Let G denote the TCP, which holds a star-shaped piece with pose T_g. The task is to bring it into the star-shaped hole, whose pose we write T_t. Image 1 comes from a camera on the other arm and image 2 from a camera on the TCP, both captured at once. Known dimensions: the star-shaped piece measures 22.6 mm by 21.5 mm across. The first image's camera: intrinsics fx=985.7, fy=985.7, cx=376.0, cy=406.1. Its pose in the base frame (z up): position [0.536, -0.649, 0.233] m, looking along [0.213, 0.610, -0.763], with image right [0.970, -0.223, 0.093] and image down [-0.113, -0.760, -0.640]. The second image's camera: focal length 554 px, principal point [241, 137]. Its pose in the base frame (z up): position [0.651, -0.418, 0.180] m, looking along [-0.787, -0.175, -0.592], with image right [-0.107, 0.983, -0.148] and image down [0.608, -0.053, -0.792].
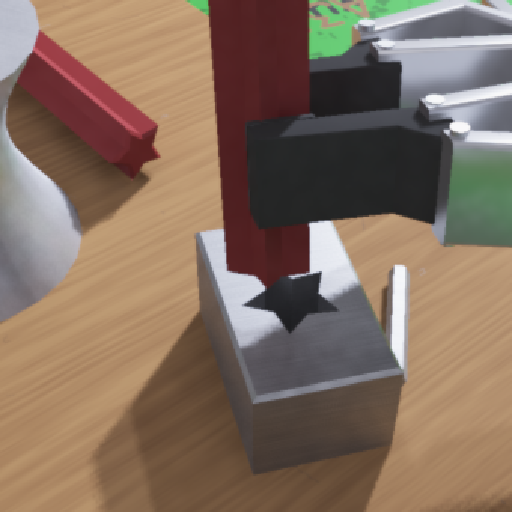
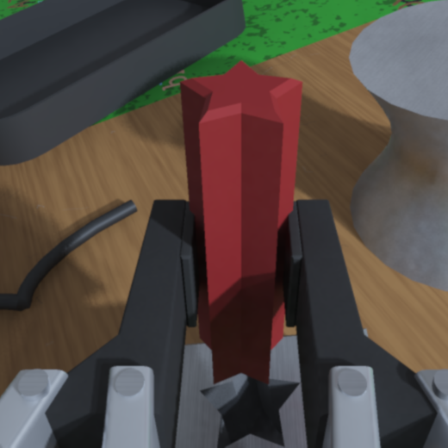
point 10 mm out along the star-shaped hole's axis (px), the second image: [244, 383]
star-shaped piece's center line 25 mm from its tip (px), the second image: [241, 293]
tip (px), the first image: [269, 267]
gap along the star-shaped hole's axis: 13 mm

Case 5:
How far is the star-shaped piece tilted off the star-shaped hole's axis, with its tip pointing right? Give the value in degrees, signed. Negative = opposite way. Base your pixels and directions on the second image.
-8

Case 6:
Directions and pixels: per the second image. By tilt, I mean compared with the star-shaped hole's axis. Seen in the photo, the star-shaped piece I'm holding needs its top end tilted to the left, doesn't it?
Yes
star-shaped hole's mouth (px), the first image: [291, 297]
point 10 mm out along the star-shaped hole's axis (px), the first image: [292, 271]
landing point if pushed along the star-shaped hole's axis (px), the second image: [248, 378]
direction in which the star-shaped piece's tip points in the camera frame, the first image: [-0.04, 0.74, 0.67]
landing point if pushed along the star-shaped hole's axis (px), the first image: [268, 302]
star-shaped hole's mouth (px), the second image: [249, 402]
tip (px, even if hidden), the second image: [241, 352]

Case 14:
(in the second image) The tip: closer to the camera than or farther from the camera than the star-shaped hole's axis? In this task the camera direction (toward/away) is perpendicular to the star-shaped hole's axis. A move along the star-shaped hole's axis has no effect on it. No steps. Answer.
farther

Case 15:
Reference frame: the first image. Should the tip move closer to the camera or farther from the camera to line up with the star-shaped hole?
farther

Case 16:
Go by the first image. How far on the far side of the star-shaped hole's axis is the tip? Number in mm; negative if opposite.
-2
